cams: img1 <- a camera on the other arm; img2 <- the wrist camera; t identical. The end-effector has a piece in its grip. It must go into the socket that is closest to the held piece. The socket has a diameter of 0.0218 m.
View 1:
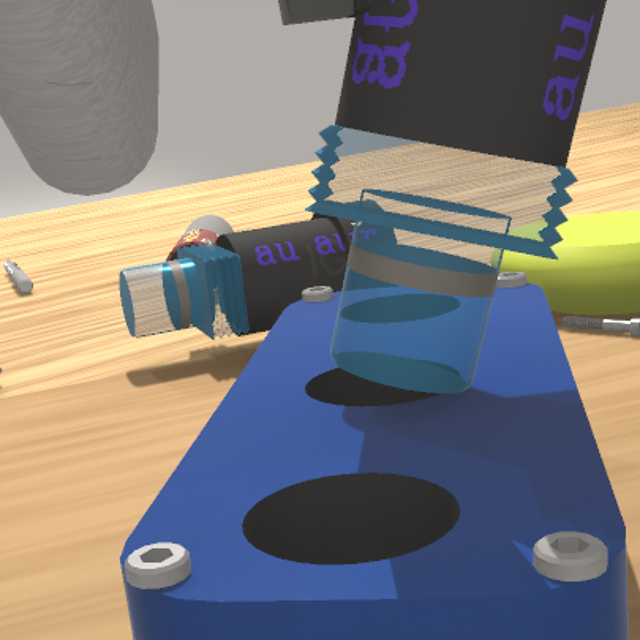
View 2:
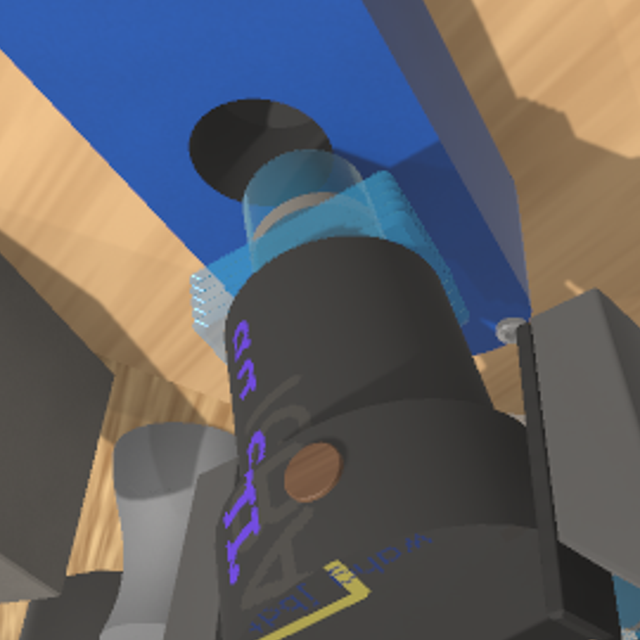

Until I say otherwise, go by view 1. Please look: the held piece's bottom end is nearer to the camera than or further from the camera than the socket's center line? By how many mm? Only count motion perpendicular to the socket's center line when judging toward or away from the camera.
Nearer, 8 mm
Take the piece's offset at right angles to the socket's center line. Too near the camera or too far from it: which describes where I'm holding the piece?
Too near the camera.
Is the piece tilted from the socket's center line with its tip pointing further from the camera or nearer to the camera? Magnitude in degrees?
Nearer, 3°
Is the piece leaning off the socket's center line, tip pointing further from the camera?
No
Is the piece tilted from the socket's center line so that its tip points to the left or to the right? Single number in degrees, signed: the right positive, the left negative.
-16
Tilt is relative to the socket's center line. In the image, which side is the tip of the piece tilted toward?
Left
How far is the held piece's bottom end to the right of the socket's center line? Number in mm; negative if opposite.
3
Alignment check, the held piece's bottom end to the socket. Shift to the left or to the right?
Left
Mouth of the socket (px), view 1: [381, 381]
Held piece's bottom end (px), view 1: [399, 371]
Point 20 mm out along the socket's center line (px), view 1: [369, 240]
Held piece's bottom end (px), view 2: [304, 200]
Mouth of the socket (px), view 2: [261, 155]
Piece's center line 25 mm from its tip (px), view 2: [332, 304]
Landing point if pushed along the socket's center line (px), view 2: [306, 184]
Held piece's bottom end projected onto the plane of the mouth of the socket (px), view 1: [402, 398]
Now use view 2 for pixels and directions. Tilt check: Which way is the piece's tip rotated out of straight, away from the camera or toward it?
The tip is rotated 13° away from the camera.
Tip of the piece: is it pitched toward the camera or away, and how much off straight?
Away, 13°
